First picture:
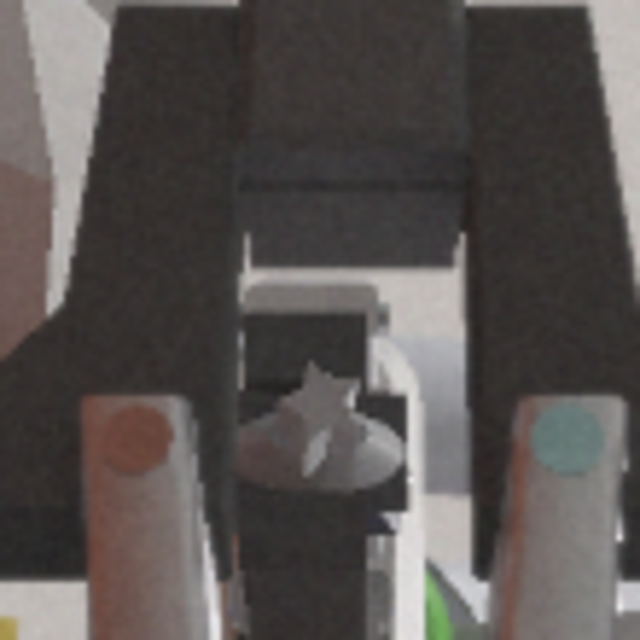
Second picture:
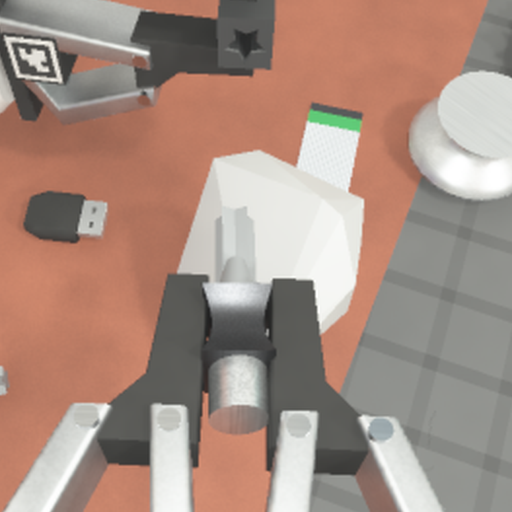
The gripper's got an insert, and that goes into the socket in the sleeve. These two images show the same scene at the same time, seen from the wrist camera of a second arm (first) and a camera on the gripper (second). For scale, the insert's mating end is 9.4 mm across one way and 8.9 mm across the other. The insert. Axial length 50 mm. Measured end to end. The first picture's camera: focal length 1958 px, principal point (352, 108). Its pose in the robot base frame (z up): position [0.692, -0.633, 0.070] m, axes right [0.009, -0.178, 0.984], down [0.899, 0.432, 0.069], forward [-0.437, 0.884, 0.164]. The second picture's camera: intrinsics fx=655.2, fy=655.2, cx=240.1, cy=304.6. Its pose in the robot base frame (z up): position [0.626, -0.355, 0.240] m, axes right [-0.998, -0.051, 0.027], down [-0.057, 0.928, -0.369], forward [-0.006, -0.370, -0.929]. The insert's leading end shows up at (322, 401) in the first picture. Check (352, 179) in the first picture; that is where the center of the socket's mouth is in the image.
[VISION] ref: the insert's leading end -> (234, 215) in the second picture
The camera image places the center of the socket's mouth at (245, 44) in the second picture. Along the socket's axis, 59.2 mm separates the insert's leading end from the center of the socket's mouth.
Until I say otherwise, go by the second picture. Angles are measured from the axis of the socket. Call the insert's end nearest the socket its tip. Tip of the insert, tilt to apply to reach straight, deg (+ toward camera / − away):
-2.7°
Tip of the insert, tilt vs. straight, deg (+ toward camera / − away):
2.7°
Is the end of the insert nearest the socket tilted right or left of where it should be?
left
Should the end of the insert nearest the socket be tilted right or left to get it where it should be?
right
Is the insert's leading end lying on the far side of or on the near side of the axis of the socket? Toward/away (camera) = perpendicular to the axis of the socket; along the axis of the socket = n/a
far side
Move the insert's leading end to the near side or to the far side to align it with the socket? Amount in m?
0.003 m to the near side
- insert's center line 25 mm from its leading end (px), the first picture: (315, 450)
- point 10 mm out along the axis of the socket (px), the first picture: (352, 226)
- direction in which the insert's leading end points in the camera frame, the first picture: [0.05, -0.37, -0.93]
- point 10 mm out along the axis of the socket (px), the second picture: (244, 67)
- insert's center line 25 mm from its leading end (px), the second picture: (236, 308)
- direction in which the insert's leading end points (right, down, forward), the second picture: [-0.02, -0.87, 0.49]
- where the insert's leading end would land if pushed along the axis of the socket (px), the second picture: (243, 54)
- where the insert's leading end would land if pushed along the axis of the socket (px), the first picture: (312, 184)
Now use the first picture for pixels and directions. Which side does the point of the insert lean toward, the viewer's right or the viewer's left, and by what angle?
The viewer's right, 2.6°
